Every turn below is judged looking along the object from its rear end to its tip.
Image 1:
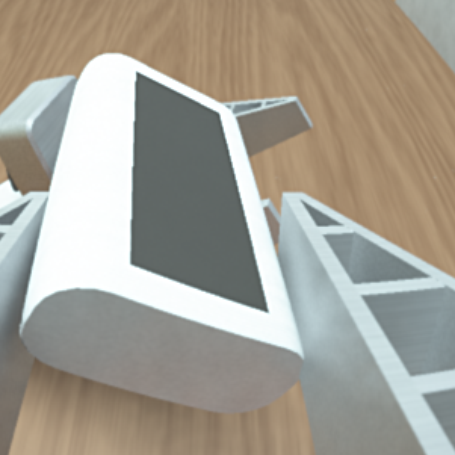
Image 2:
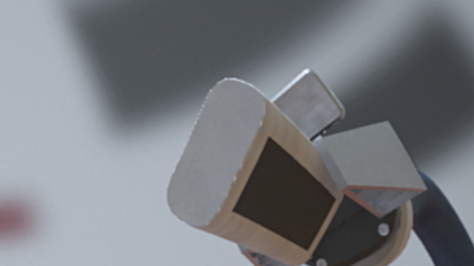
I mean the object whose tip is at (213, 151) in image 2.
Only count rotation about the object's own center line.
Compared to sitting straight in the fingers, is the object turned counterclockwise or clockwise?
clockwise
